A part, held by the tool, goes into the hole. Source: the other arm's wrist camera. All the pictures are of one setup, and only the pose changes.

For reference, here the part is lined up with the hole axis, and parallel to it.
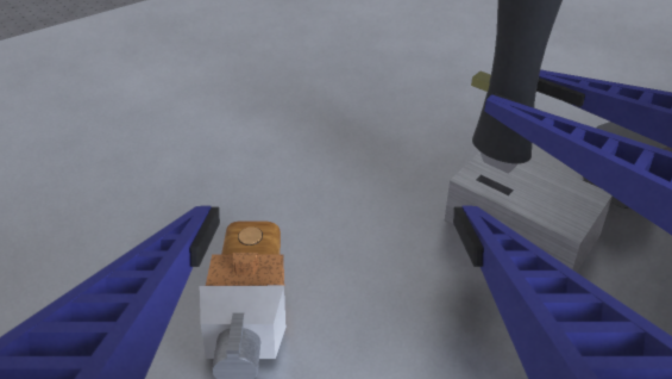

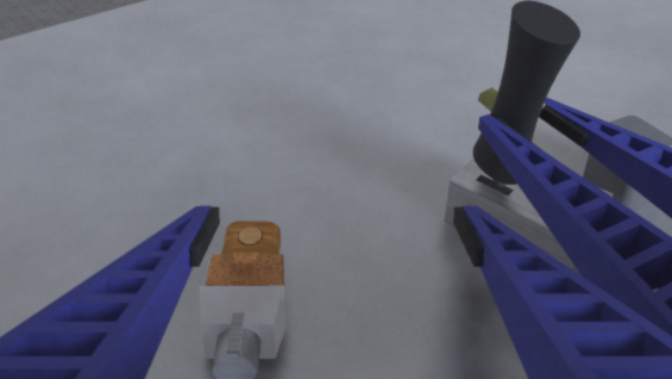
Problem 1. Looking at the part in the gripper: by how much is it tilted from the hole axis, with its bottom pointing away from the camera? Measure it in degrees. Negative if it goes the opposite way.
12

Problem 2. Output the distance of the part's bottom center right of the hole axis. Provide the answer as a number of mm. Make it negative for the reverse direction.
-0.6

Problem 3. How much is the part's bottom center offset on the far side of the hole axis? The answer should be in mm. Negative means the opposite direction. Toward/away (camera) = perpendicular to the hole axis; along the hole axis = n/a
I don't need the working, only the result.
1.5

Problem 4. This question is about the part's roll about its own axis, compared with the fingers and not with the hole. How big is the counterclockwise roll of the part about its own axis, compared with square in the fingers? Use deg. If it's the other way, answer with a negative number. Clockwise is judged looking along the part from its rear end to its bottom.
8

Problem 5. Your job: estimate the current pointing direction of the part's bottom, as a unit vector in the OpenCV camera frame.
[-0.03, 0.73, 0.68]

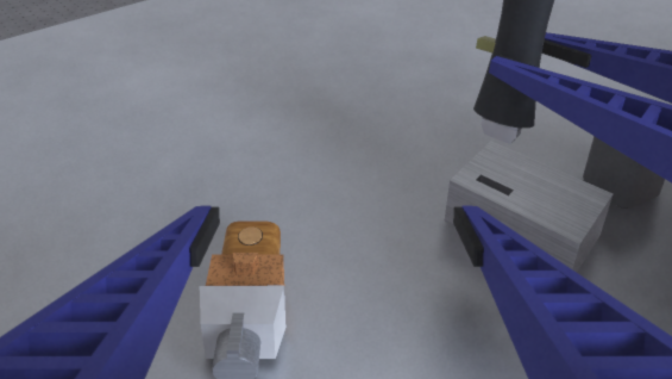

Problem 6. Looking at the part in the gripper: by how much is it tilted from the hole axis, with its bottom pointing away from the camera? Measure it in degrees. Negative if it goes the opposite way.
-11

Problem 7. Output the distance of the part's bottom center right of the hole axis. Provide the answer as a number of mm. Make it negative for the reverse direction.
-1.4

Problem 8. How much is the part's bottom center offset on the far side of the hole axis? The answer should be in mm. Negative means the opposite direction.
-0.7

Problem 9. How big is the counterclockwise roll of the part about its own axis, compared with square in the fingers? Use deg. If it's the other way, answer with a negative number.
0

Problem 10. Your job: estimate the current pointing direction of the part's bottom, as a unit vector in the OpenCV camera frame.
[-0.10, 0.94, 0.33]

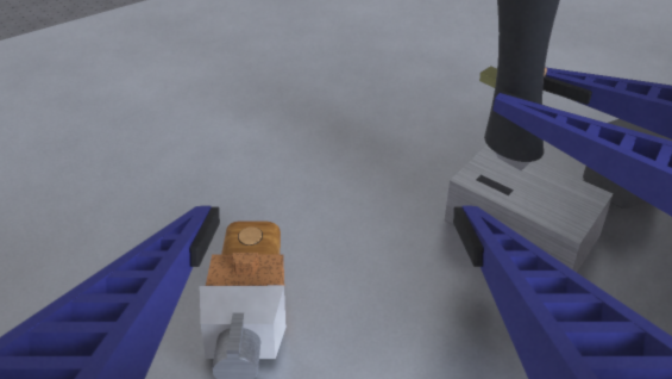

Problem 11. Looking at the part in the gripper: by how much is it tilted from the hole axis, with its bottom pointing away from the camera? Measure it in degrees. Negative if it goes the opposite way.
4

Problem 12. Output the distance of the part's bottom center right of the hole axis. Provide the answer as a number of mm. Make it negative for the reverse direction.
4.2

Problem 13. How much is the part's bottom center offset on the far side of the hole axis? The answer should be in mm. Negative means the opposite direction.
-1.4

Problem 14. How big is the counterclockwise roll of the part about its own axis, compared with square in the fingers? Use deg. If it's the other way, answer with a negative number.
-13

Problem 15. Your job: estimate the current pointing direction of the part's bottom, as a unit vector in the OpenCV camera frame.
[0.08, 0.84, 0.53]

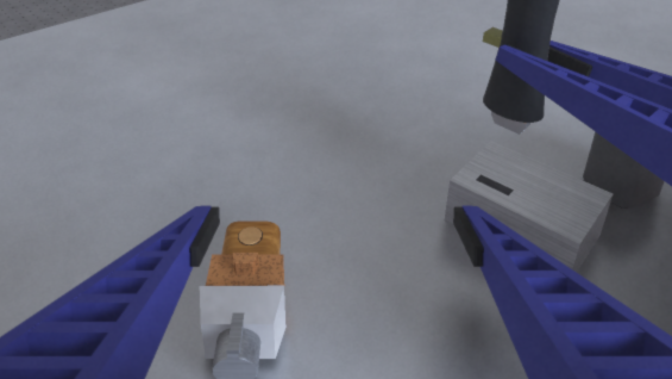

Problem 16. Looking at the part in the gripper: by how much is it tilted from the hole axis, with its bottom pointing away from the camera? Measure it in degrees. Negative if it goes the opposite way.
0

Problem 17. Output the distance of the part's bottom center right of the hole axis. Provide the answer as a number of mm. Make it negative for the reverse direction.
1.2

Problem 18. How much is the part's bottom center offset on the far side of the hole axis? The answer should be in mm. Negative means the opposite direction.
2.0

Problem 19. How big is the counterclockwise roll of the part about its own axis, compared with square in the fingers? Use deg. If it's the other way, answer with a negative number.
0

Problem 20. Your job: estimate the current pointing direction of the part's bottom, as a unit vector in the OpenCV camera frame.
[-0.01, 0.87, 0.49]

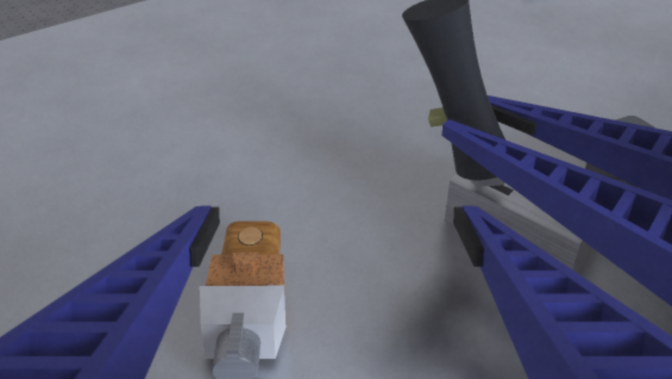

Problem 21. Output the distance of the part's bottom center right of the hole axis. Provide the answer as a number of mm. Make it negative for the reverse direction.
-1.2

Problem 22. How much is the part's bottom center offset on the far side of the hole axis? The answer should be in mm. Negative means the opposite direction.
-2.9

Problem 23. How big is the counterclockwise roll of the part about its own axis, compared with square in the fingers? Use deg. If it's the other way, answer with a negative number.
22

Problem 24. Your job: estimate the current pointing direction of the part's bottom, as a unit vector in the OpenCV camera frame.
[0.35, 0.84, 0.41]

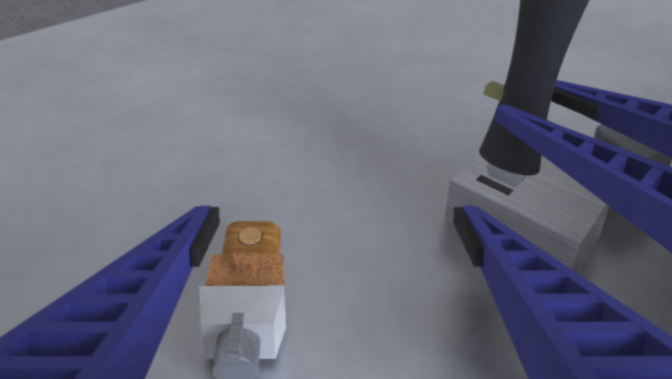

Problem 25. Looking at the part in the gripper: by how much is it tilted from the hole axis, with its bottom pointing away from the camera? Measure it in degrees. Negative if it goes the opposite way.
-7

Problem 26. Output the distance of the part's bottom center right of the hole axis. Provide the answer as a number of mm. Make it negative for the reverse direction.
2.6

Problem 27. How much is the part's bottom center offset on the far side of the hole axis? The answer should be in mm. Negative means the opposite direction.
-4.6

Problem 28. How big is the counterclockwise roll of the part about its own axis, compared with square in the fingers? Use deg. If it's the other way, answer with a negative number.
9

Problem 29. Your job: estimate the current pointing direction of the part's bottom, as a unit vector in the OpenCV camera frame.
[-0.12, 0.91, 0.40]

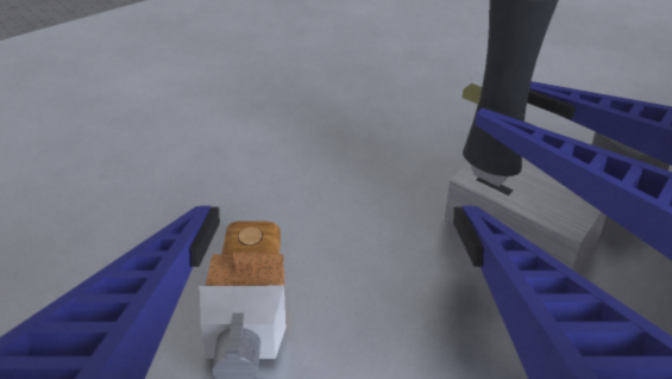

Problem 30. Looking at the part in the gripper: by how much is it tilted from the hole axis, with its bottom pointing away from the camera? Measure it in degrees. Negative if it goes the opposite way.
-2

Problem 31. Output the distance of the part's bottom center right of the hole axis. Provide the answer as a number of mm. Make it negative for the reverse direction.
-2.4

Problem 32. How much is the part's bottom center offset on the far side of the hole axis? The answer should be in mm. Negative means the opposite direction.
-3.2

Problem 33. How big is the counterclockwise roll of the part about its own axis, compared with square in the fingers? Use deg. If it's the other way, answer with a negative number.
0

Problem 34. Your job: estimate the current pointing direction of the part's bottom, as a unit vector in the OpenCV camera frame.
[-0.03, 0.88, 0.47]
